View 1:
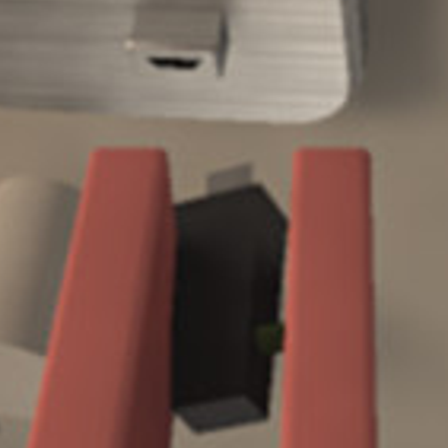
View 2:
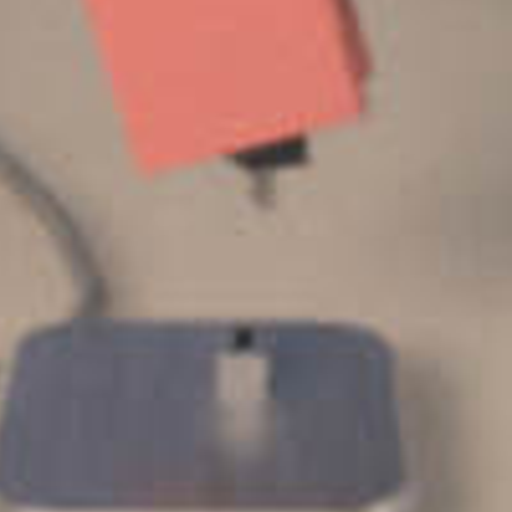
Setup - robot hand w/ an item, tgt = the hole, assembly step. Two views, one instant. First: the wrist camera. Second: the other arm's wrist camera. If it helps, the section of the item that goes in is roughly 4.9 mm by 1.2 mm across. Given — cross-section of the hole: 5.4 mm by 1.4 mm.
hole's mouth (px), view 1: (174, 63)
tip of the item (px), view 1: (232, 171)
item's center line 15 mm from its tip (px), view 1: (225, 300)
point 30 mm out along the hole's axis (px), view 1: (119, 318)
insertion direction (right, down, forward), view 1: [0.11, -0.85, 0.52]
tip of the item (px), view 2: (263, 206)
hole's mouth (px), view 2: (243, 338)
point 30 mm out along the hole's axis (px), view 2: (244, 54)
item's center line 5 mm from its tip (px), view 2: (262, 158)
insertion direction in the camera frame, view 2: [-0.04, 0.92, 0.40]
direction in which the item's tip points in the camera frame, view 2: [-0.01, 0.96, 0.30]
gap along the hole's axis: 11.6 mm
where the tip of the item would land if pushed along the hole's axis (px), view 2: (263, 310)
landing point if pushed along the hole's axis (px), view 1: (249, 78)
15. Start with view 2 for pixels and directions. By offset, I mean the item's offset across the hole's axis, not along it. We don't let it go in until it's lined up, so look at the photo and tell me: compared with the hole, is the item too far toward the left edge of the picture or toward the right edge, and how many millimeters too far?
Toward the right edge, 2.0 mm
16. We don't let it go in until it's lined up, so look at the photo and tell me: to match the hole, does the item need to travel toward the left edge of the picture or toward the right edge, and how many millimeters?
Toward the left edge, 2.0 mm
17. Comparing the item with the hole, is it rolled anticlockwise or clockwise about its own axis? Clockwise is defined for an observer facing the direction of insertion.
anticlockwise
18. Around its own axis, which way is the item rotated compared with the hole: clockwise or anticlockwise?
anticlockwise
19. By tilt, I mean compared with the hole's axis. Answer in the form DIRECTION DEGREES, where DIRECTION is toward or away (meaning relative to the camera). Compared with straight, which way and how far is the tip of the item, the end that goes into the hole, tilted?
toward 6
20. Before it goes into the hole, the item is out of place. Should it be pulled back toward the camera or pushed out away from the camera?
Pulled back
